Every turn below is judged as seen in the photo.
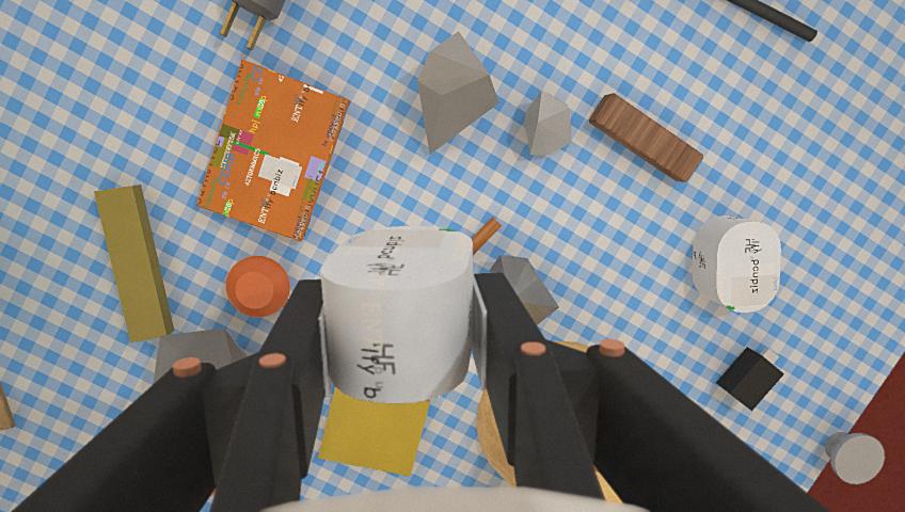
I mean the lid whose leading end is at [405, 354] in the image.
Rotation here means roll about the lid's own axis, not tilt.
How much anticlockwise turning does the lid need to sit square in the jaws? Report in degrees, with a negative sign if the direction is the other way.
11
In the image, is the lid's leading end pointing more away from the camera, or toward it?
Away
